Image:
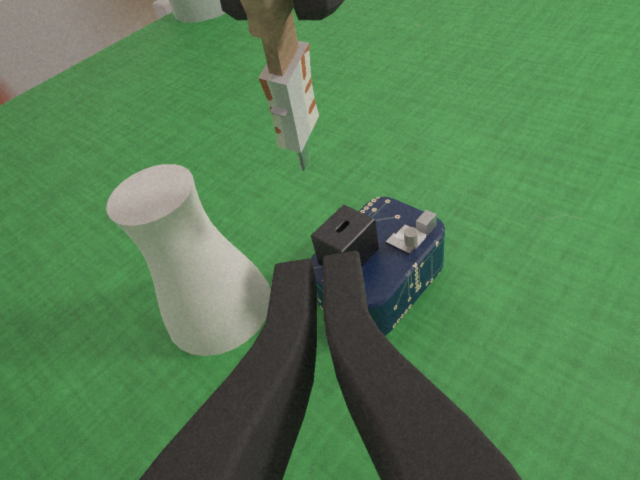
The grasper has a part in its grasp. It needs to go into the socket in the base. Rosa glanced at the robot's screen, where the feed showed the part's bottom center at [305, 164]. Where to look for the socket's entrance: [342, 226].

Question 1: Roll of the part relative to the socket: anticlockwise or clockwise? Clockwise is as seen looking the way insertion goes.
Anticlockwise

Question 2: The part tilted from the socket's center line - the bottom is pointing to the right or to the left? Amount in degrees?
2° left

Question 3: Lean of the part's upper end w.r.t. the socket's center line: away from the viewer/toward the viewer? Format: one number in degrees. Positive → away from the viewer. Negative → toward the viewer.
-17
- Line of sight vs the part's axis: 36°
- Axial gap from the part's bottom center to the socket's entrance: 28.3 mm
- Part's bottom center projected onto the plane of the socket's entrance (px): [322, 230]
